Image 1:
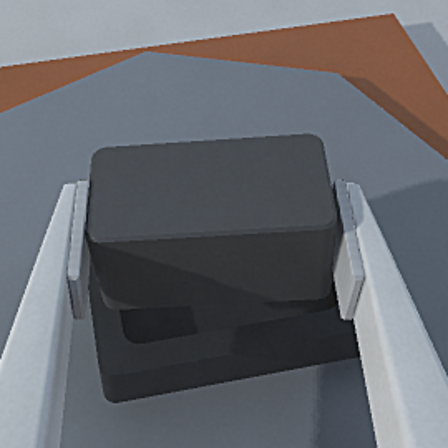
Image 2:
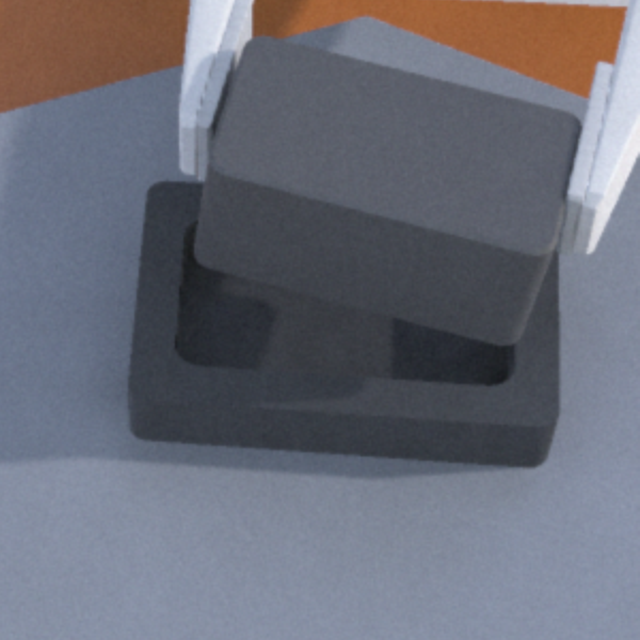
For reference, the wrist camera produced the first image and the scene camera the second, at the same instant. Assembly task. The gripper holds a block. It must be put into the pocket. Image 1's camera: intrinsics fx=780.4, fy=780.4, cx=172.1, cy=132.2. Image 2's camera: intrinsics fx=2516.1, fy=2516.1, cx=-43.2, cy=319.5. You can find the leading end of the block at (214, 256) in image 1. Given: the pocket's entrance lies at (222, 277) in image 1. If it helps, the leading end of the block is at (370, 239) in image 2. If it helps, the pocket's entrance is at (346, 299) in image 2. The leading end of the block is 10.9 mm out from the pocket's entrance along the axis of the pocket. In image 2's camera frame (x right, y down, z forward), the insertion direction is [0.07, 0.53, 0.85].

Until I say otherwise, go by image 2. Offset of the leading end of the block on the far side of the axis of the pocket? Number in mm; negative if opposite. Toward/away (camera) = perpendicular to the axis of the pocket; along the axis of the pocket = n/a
+2

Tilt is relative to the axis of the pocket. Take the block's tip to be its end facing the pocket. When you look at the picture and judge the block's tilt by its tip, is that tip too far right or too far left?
The tip is too far left.

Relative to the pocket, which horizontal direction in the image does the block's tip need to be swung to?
Right

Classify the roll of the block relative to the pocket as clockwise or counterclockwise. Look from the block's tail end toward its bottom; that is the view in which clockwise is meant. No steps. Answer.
Clockwise
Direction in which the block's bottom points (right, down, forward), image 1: [0.09, 0.70, 0.71]
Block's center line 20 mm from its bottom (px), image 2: (395, 147)
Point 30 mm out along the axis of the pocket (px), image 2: (362, 165)
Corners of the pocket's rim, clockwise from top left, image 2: (185, 215), (516, 236), (515, 387), (172, 364)
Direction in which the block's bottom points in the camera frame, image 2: [-0.01, 0.52, 0.85]
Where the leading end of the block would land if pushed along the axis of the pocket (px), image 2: (364, 285)
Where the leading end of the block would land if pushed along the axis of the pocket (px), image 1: (213, 289)
